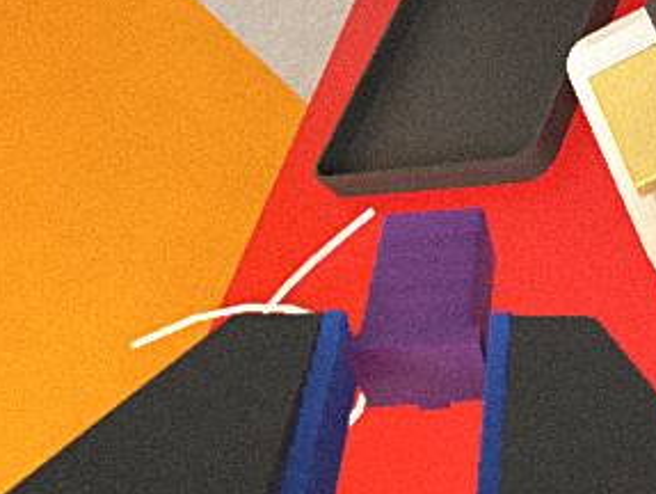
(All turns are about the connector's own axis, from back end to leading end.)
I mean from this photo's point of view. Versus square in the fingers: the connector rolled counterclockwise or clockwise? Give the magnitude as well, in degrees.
counterclockwise, 7°
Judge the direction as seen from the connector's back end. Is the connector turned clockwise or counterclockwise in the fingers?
counterclockwise
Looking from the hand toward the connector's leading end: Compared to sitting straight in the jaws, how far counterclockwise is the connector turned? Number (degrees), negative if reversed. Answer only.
7
